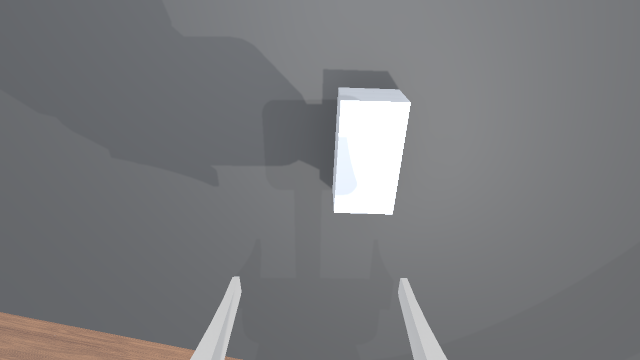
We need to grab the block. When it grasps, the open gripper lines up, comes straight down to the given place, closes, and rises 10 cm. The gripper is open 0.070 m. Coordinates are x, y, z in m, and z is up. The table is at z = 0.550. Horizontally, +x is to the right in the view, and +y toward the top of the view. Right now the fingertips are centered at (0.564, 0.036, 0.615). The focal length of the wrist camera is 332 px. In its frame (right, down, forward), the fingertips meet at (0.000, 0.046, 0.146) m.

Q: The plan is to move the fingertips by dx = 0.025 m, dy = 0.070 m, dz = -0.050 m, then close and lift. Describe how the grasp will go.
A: It's held firmly, and lifts cleanly.

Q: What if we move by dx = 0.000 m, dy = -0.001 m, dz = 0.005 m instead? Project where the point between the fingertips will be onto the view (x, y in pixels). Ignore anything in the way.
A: (319, 293)

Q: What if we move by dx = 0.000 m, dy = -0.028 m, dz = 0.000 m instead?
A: (319, 326)

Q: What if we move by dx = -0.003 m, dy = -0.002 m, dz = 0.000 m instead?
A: (312, 287)

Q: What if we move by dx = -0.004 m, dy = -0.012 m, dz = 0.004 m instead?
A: (311, 311)

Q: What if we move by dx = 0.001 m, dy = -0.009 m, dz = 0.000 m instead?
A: (321, 299)

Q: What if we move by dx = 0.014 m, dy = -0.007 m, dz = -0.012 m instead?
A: (348, 277)
